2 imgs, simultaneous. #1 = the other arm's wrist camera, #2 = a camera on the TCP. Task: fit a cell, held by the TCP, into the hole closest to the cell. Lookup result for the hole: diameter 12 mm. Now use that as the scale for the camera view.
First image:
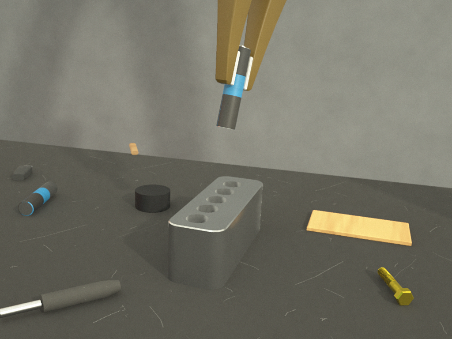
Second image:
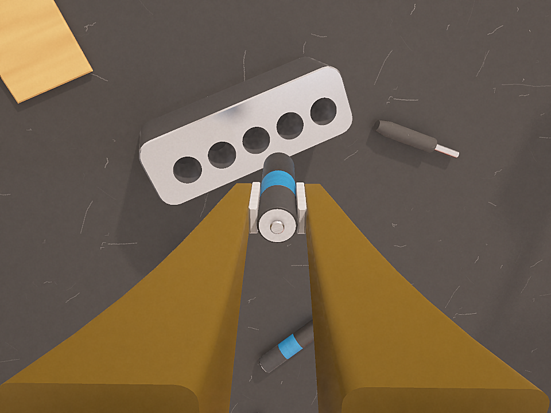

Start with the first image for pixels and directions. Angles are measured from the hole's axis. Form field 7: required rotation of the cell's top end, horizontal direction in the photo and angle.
Left, 9°

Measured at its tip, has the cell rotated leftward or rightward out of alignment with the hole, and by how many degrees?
Leftward, 9°

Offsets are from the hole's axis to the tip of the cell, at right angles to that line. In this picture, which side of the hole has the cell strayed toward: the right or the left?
It has strayed toward the right.

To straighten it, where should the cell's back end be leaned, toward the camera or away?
It should be leaned toward the camera.

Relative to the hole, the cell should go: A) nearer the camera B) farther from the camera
B

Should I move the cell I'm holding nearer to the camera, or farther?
I should move it farther.

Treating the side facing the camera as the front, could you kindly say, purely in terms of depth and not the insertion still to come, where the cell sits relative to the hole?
In front of it
